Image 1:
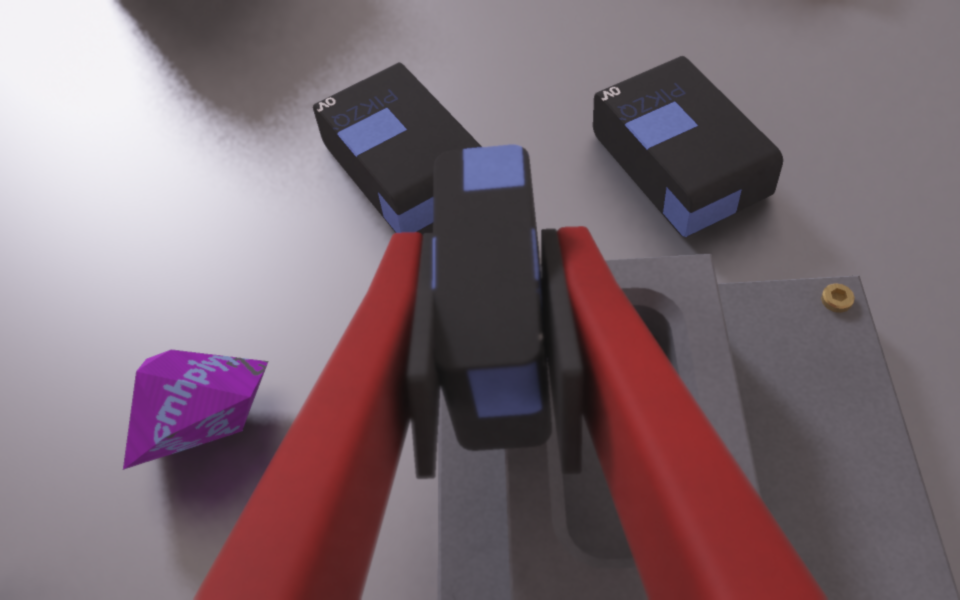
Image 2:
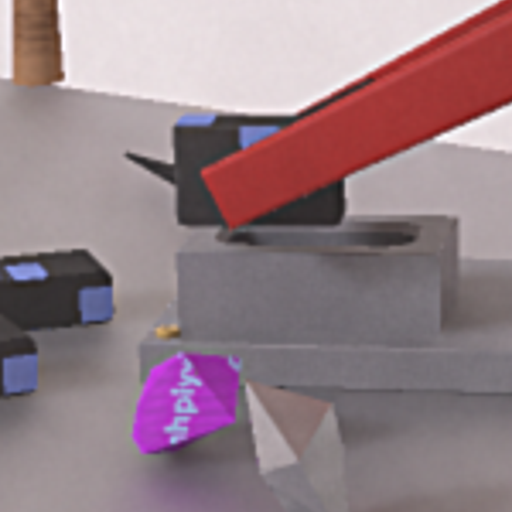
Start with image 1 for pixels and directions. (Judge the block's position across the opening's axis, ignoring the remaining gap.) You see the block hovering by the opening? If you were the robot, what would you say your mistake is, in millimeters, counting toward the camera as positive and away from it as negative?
-8.3 mm

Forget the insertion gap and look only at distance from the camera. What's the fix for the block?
Move it toward the camera.

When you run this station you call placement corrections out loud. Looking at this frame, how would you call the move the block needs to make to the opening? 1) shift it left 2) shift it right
2

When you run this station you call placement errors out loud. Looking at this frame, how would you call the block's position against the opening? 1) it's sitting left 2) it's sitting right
1

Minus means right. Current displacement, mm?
18.0 mm

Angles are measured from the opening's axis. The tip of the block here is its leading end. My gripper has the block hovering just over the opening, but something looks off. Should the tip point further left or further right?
Further left.

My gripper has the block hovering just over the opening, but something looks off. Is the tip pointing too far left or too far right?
Too far right.

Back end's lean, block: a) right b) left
b
